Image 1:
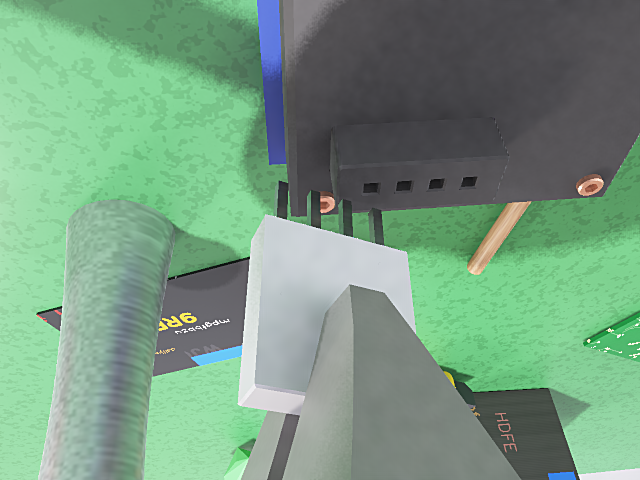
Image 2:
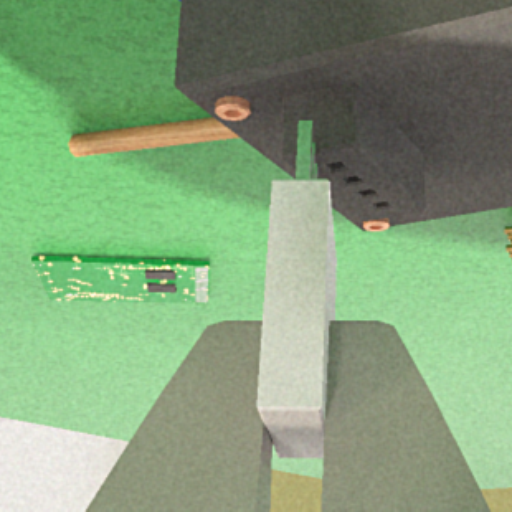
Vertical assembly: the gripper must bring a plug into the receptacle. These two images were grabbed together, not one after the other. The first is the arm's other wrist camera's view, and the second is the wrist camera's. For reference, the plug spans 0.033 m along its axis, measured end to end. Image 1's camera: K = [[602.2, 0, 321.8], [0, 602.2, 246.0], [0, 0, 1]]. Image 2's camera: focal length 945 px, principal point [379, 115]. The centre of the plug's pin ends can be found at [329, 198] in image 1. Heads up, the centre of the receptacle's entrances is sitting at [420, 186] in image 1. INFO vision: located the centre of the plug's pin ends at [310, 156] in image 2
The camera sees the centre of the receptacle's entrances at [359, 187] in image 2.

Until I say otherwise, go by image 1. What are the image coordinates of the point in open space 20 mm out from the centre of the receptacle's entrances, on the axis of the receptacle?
[450, 298]

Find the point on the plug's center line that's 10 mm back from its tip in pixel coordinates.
[330, 252]

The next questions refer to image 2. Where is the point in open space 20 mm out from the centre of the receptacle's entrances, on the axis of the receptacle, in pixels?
[361, 336]

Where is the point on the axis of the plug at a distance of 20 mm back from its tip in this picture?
[302, 314]

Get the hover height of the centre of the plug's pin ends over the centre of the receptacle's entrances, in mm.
0.9

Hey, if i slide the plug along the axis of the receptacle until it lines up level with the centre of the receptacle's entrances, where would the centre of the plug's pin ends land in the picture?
[310, 149]

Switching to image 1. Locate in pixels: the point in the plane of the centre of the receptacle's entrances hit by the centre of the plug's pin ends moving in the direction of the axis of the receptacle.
[328, 194]

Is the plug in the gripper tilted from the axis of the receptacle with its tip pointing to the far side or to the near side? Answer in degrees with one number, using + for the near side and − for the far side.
-2

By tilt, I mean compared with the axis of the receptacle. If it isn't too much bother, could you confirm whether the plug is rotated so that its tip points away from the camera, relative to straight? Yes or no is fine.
Yes

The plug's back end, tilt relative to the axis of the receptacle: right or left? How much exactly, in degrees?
5° left

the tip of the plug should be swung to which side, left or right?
left

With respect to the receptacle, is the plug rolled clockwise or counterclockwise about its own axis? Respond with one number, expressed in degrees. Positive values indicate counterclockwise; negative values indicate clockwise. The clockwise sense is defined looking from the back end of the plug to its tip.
-22

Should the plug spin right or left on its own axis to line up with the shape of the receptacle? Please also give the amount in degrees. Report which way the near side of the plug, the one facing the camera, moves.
22° left

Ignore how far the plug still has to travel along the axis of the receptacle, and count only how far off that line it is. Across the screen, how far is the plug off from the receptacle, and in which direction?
13.8 mm to the left

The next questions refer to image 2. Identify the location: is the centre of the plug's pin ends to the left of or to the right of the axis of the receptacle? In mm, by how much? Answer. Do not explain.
6.3 mm left

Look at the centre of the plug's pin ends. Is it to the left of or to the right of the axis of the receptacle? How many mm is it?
6.3 mm left
